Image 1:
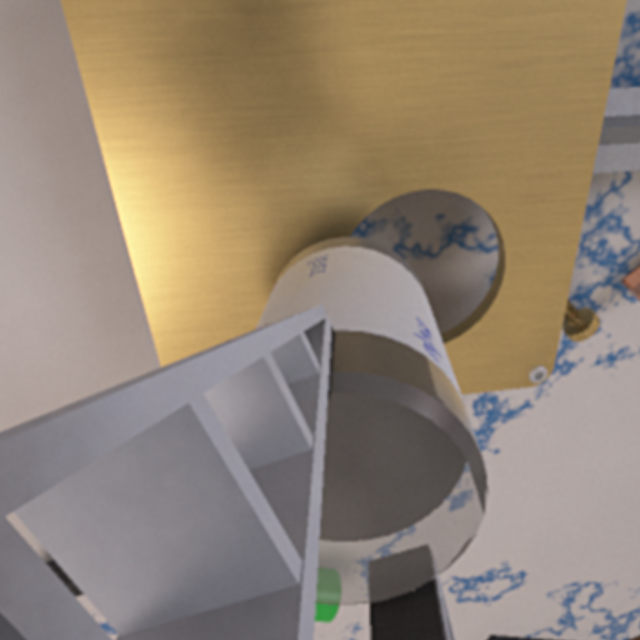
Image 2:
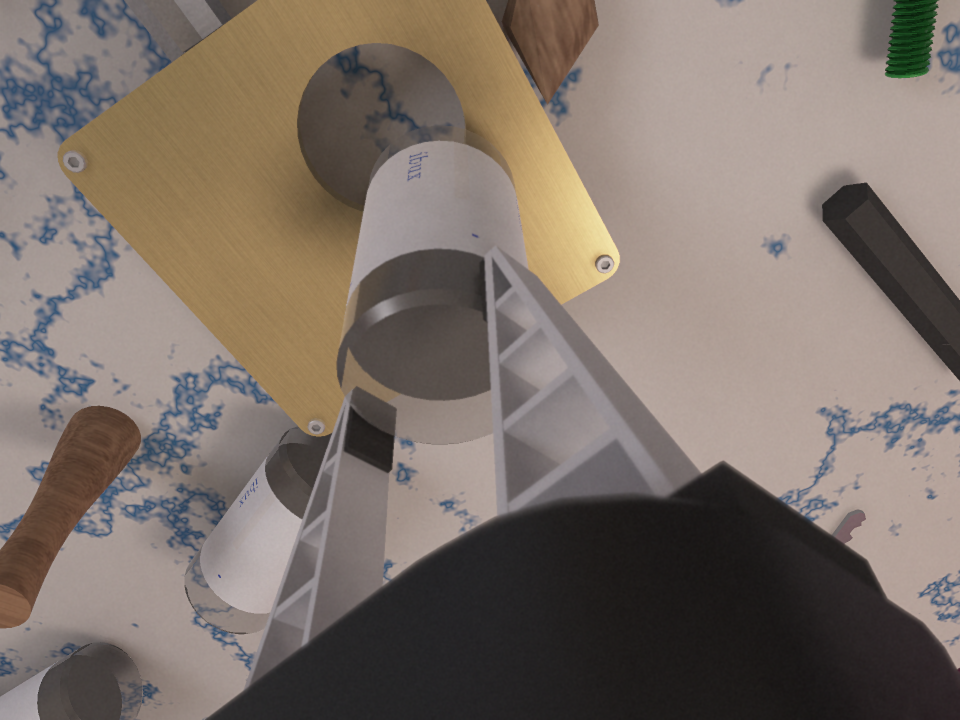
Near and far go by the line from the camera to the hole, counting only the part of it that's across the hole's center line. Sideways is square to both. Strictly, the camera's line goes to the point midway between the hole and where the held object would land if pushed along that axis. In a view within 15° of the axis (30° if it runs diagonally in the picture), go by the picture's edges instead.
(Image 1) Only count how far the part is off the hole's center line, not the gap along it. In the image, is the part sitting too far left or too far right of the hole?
Left

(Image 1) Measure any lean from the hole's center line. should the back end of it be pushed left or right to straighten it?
right

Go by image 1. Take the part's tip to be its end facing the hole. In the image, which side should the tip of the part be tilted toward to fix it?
Left

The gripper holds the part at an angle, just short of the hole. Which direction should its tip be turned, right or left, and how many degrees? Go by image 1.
Left, 4 degrees

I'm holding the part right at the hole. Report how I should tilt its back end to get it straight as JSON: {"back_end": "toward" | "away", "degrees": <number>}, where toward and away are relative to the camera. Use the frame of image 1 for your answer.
{"back_end": "away", "degrees": 9}

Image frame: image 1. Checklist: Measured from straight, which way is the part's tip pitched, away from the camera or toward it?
The tip is pitched 9° away from the camera.

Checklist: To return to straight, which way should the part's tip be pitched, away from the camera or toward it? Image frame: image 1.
The tip should be pitched 9° toward the camera.
